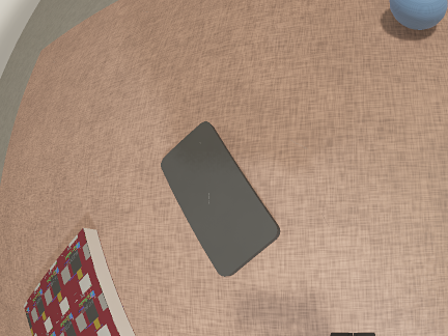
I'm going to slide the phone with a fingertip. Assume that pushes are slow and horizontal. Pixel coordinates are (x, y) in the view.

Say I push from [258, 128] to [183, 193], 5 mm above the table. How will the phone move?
It slides, and turns counterclockwise by about 50° (seen from above).
